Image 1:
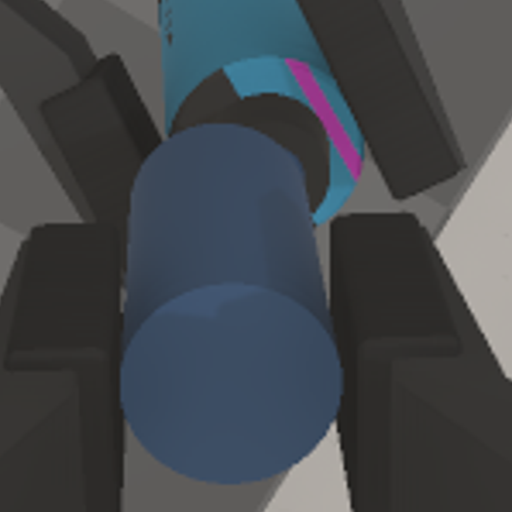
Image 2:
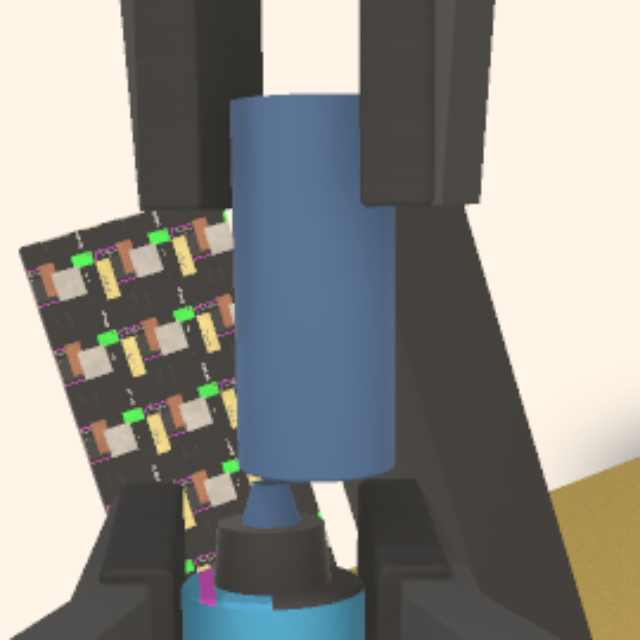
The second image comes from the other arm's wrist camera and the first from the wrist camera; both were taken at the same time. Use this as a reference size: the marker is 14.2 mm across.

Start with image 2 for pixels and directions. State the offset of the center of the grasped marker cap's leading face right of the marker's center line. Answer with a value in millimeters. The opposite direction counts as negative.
5.5
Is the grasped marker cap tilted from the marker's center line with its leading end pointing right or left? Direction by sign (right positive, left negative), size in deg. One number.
0
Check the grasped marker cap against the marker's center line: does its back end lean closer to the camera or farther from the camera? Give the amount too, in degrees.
closer, 3 degrees
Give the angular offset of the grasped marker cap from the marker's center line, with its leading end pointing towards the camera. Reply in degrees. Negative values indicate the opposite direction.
-3
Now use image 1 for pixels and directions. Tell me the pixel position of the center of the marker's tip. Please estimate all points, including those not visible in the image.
(274, 194)
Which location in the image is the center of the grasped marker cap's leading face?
(218, 206)
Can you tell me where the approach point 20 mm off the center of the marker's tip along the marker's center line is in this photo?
(290, 276)
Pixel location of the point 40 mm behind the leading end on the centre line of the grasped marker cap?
(230, 377)
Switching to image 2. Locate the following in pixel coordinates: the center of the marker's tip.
(270, 482)
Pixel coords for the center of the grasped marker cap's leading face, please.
(316, 466)
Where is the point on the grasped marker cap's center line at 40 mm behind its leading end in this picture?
(312, 115)
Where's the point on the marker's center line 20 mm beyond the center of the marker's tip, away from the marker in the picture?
(266, 314)
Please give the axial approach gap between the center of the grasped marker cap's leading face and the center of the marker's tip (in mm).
2.2 mm
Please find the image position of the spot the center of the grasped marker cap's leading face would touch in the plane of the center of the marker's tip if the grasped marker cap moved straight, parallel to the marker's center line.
(316, 484)
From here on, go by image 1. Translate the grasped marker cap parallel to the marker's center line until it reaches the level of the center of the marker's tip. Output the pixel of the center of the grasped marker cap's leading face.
(217, 197)
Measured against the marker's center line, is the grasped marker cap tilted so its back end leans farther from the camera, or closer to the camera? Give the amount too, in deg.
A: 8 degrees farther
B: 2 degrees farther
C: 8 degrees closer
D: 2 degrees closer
D
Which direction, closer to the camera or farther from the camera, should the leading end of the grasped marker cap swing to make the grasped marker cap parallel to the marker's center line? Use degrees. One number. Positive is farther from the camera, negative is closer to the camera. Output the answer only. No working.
-2
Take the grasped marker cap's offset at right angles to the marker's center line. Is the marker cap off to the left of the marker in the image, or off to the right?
It's off to the left.
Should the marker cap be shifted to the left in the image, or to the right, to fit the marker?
It should be shifted to the right.
